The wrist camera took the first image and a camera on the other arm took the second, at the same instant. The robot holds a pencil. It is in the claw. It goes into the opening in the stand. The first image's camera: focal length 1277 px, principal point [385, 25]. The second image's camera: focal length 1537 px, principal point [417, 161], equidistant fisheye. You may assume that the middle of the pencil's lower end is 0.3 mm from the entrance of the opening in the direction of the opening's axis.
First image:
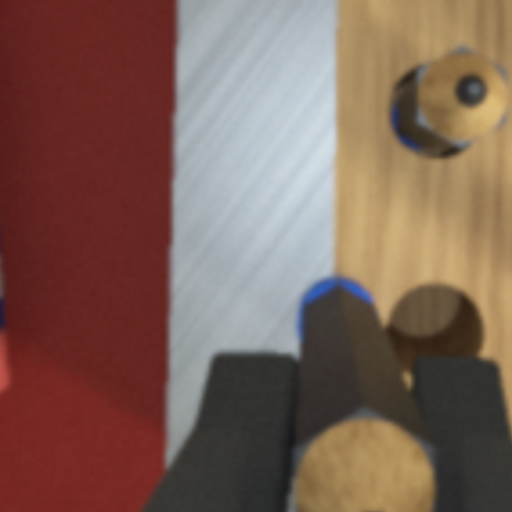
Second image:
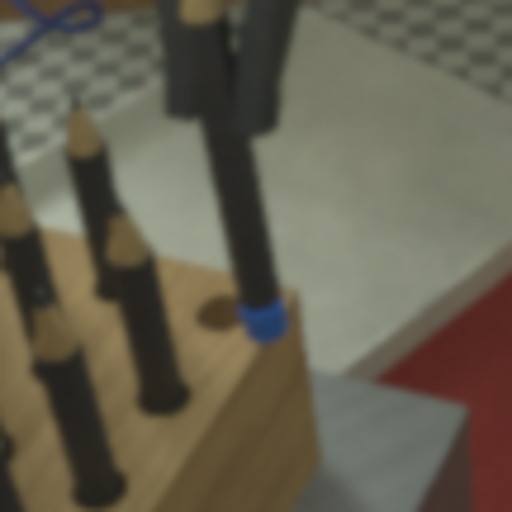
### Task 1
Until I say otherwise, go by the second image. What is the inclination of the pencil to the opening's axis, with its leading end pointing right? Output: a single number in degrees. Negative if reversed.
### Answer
2

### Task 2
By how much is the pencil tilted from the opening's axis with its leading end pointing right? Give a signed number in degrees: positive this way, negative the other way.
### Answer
2

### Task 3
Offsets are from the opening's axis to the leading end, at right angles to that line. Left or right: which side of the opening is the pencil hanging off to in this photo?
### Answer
right

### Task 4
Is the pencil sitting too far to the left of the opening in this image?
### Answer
No

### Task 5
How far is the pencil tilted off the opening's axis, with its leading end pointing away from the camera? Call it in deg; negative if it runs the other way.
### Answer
-1

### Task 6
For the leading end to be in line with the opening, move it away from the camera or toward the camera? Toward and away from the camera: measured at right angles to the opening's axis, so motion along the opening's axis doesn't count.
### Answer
Away

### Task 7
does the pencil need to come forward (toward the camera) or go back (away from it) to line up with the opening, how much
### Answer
back, 8.6 mm
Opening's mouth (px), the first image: [435, 332]
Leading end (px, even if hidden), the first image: [336, 315]
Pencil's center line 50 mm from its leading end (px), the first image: [348, 390]
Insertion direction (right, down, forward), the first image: [-0.02, 0.10, 0.99]
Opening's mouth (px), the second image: [222, 313]
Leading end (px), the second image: [266, 331]
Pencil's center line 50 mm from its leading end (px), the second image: [229, 148]
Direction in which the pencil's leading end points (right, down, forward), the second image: [0.09, 0.80, 0.59]
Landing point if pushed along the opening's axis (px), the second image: [267, 332]
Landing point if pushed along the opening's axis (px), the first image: [336, 314]

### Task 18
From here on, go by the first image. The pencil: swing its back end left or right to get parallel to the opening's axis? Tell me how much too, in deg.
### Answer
Left, 2°

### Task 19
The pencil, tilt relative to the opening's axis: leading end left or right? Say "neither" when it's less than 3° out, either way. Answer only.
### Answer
neither
